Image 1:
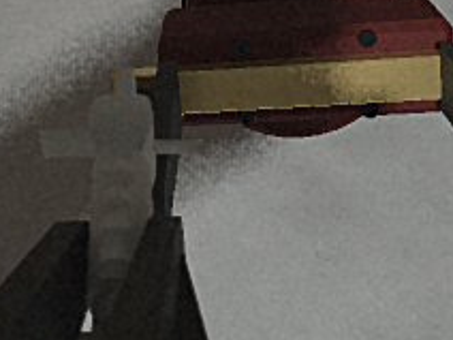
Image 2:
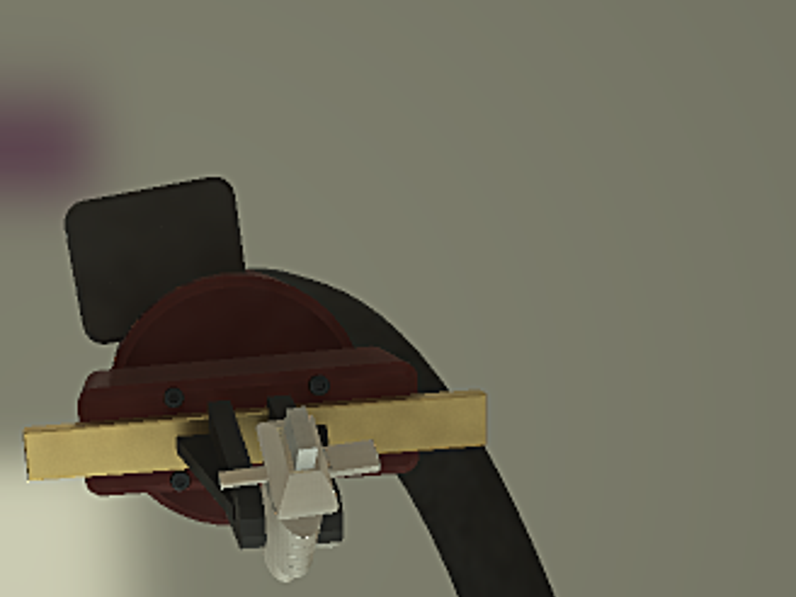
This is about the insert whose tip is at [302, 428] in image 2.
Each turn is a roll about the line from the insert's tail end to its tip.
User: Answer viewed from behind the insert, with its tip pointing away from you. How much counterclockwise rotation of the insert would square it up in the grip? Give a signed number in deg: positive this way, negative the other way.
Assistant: 4
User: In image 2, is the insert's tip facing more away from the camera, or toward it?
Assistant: Toward
